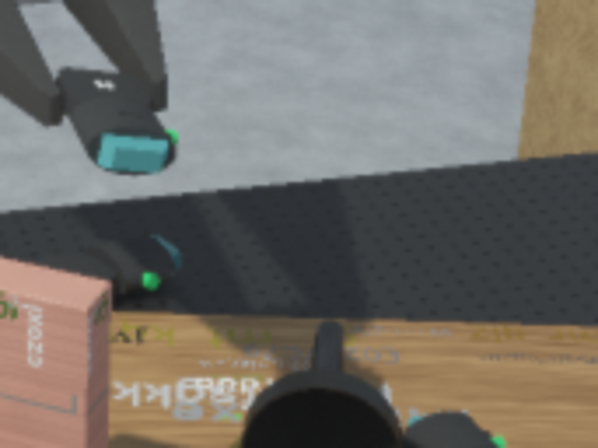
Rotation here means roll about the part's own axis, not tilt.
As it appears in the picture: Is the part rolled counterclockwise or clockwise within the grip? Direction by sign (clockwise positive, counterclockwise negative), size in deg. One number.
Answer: 14
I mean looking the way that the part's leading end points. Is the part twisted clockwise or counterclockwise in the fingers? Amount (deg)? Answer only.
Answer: Counterclockwise, 14°
